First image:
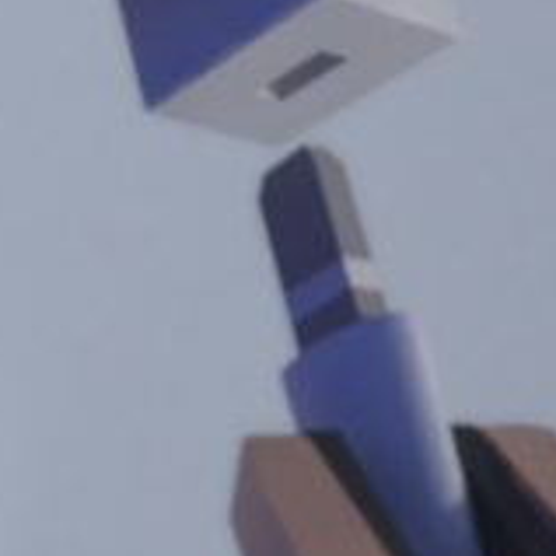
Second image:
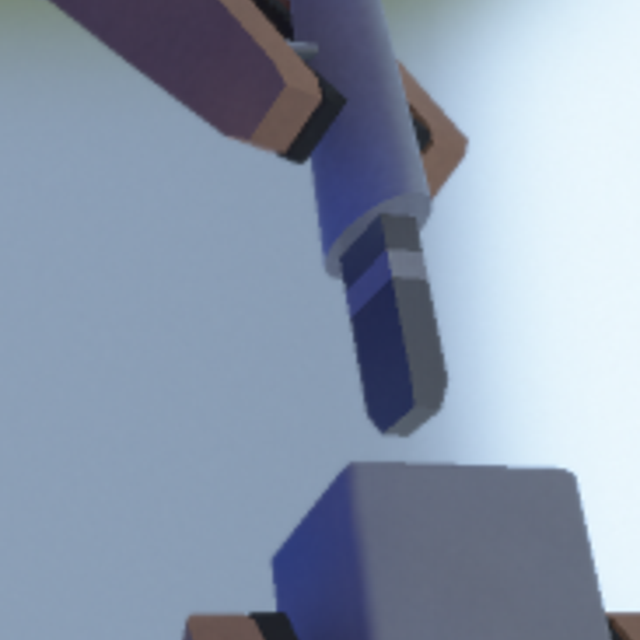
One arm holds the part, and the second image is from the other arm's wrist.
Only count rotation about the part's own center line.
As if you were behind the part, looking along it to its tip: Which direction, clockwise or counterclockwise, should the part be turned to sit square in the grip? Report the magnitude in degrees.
counterclockwise, 21°
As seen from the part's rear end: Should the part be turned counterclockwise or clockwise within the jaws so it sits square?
counterclockwise
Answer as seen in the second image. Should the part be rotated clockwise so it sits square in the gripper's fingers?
yes
